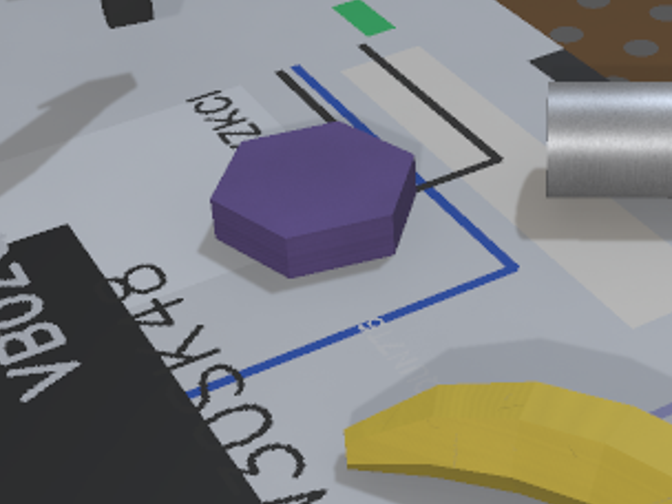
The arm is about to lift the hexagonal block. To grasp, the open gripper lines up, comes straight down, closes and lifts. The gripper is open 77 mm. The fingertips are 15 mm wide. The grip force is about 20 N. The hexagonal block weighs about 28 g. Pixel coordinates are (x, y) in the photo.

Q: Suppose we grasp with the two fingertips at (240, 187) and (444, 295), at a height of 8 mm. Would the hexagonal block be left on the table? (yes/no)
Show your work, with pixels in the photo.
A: Way in: a finger hits the hexagonal block at (219, 183).
Answer: yes
